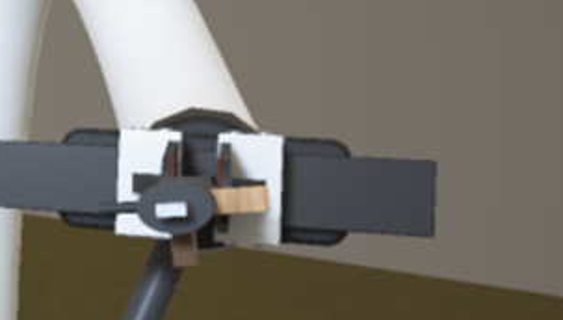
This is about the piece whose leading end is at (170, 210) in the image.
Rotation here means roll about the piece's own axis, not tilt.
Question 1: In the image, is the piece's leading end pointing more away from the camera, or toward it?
Toward
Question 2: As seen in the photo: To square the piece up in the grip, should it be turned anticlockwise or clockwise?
Clockwise
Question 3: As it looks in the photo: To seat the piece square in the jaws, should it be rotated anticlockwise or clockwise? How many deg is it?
8 deg clockwise
